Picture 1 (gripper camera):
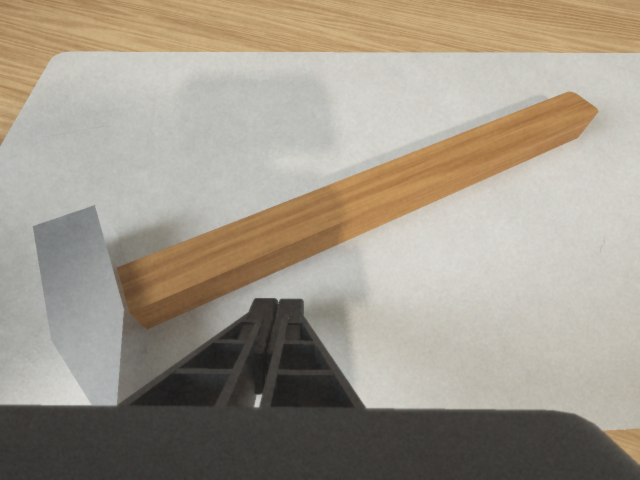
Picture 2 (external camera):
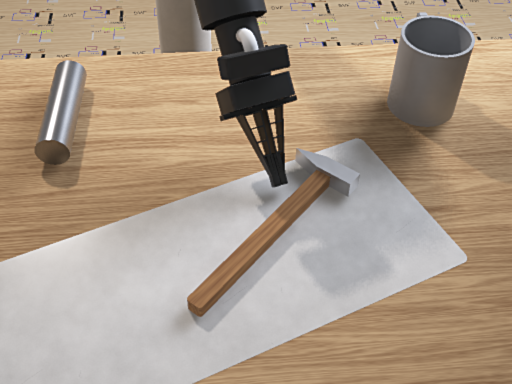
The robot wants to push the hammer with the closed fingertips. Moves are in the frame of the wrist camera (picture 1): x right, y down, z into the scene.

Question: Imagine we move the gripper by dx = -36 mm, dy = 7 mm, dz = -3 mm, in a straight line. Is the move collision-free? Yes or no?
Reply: No

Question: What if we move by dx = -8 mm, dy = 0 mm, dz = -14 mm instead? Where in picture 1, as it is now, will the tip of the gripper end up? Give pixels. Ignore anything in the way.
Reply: (243, 324)

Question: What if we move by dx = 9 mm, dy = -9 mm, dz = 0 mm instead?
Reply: (305, 288)

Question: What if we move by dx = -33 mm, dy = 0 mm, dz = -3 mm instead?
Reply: (172, 316)
